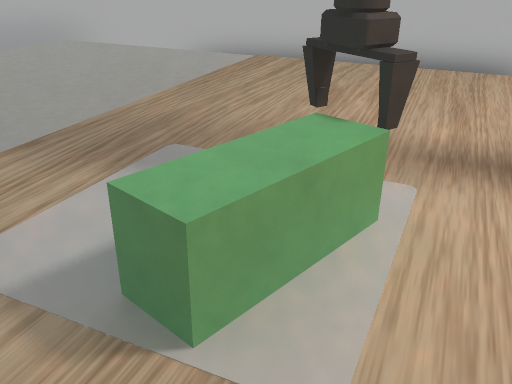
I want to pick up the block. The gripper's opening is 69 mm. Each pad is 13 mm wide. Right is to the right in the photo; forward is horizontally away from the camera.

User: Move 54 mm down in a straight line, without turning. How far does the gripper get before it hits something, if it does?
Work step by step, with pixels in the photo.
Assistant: Path of the gripper's tip: [350, 116] to [344, 176]
Height above the table: 63 mm to 9 mm
Nothing is in the way.
Answer: All the way
